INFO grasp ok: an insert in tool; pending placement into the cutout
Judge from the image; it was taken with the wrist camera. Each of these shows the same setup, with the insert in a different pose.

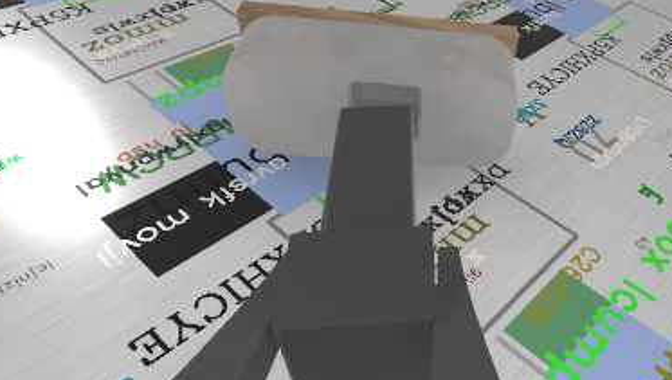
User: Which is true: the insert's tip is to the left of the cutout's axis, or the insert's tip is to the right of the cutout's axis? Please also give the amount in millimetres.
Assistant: 0.9 mm left

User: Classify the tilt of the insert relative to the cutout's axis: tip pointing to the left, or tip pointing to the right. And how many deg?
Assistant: 2.8° left

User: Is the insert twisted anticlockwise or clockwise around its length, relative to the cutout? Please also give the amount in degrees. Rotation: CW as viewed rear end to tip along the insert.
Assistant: 5.6° anticlockwise

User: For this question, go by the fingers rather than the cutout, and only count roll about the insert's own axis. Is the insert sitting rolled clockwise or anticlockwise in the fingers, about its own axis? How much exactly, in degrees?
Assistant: 0.1° anticlockwise

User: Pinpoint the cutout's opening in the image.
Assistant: [385, 113]

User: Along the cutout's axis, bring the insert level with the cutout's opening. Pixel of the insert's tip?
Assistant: [382, 108]

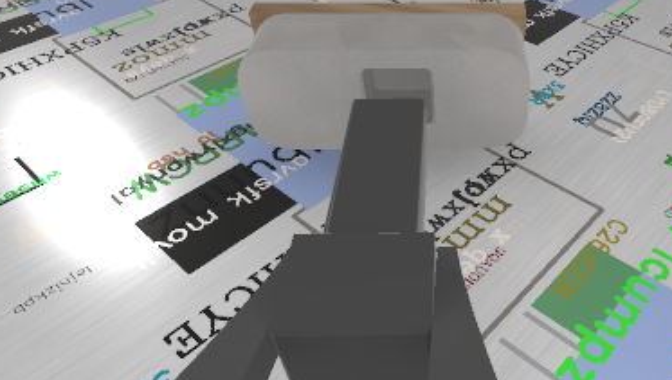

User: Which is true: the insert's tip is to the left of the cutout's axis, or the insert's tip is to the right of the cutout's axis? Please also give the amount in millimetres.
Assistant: 1.0 mm left

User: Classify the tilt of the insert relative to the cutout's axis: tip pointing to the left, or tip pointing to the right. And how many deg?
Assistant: 0.0°

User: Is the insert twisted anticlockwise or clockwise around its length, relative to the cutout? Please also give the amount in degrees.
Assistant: 0.0°

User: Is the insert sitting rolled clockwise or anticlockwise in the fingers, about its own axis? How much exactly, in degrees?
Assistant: 0.0°

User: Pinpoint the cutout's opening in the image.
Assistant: [398, 99]

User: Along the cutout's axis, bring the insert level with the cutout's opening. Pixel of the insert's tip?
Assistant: [395, 94]
